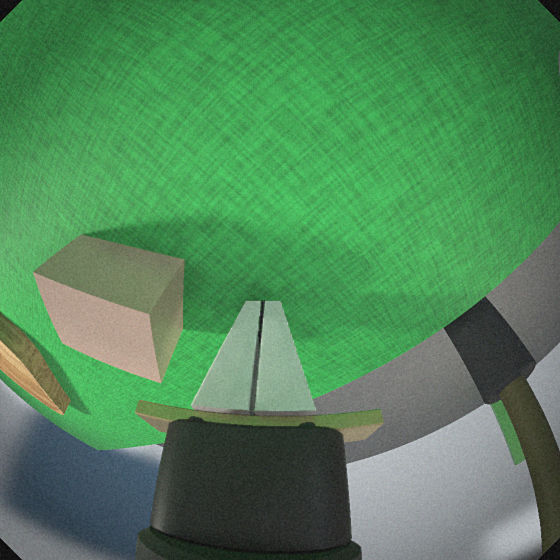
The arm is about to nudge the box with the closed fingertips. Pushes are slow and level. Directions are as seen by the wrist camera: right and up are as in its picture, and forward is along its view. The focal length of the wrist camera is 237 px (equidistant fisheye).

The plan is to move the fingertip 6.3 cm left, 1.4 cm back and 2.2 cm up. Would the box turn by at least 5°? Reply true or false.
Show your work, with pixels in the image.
The push goes from [264, 312] to [139, 268].
In the image, it goes mostly left.
The center of mass is at [112, 306]. Projected to the push's height, it's at [125, 289].
The push's line passes above the center of mass.
Pushing left, above the center of mass, turns it counterclockwise.
Answer: true

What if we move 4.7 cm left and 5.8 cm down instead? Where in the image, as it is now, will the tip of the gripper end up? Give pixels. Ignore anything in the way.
[186, 406]

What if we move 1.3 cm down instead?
[264, 338]

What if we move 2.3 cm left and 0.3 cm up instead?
[219, 307]
